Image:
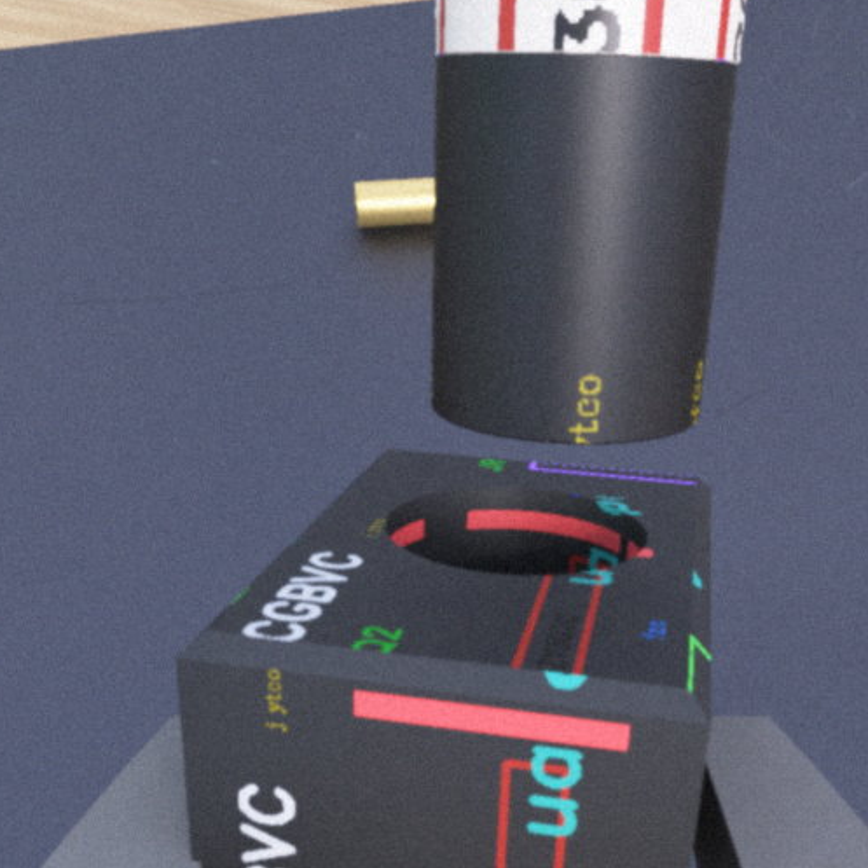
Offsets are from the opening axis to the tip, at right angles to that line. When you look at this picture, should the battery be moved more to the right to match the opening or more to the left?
left
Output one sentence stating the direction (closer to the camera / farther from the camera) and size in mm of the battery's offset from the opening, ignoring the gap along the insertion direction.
The battery is 6 mm closer to the camera.
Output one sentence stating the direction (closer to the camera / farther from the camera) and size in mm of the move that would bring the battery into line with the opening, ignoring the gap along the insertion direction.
Move it 6 mm farther from the camera.
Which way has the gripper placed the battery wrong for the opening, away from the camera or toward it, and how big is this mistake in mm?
Toward the camera, 6 mm.
